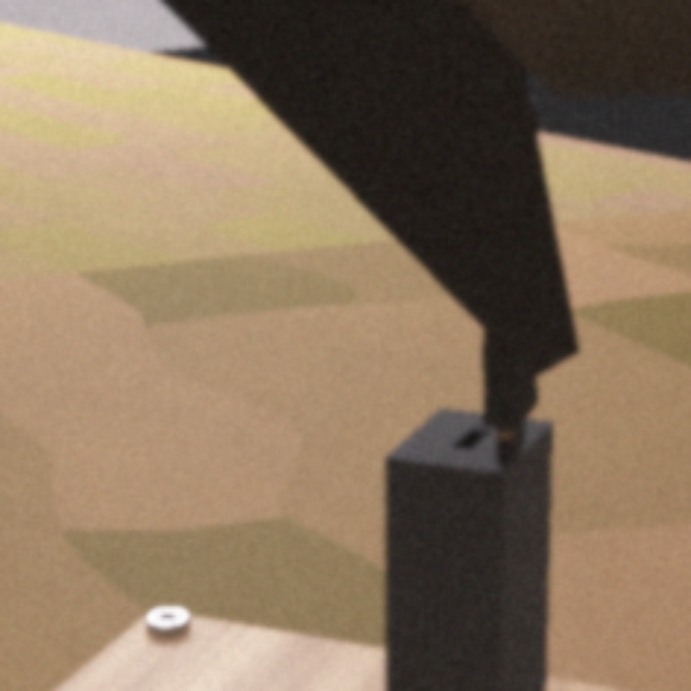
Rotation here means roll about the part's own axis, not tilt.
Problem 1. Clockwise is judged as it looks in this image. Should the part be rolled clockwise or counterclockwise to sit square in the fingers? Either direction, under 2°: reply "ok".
counterclockwise

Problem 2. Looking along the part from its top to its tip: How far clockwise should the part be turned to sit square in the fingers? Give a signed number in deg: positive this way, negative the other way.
-31
